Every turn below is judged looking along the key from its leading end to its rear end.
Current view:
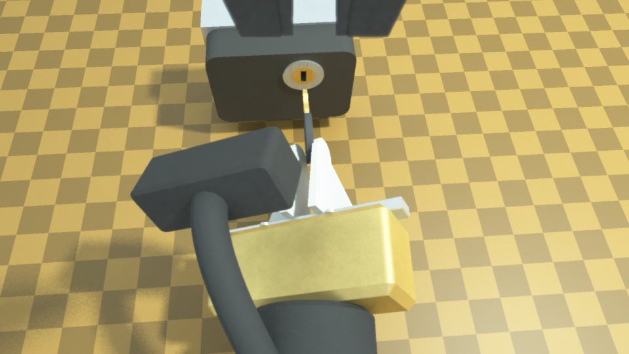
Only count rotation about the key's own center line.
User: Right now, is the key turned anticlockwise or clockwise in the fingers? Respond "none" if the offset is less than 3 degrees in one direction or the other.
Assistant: Anticlockwise
